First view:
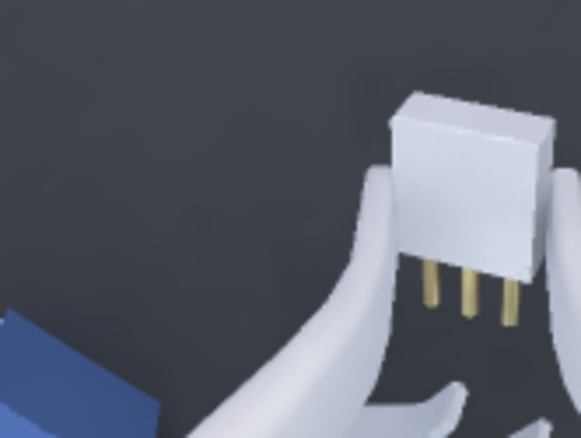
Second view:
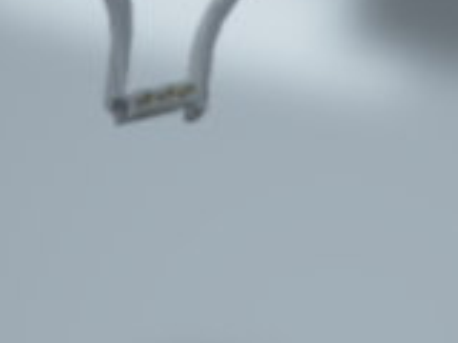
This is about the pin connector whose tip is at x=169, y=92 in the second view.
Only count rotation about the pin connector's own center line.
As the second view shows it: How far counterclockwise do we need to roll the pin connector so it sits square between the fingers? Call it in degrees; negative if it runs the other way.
-20
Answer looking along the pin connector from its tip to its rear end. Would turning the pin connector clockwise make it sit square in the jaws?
yes
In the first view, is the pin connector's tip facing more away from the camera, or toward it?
away
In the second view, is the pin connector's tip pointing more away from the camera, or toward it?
toward
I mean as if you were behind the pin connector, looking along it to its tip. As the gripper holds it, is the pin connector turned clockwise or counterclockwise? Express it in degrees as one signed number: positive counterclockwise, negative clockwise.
-20
